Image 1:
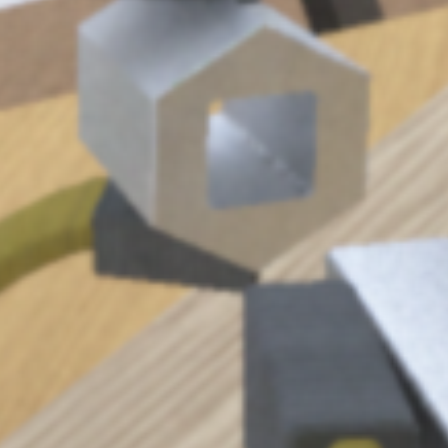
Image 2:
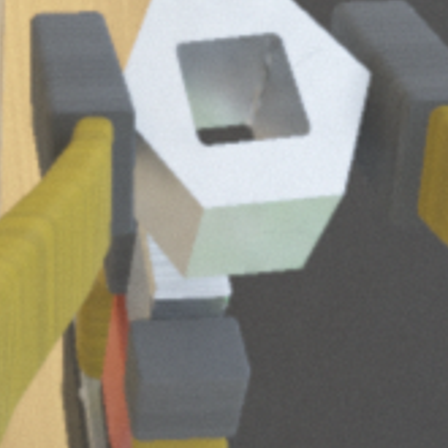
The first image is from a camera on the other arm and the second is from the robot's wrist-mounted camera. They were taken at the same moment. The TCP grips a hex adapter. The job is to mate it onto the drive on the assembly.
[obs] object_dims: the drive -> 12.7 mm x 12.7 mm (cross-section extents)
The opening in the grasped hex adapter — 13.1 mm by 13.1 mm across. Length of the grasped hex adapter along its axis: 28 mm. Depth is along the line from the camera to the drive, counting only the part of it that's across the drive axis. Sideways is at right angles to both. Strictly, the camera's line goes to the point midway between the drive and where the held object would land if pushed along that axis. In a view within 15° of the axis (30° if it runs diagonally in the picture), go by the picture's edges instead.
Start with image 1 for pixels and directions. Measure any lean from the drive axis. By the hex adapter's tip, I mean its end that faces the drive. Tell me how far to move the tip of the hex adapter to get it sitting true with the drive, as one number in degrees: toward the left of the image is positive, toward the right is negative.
8°
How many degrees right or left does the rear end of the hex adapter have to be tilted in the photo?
8° right.
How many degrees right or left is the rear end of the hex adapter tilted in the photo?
8° left.
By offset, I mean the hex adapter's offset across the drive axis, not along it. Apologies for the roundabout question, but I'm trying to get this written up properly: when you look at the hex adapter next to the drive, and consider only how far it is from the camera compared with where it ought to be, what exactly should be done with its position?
Move it farther from the camera
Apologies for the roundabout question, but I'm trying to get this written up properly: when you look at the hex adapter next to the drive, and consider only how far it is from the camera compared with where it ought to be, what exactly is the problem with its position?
It's too close to the camera
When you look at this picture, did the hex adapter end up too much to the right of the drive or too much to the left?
left
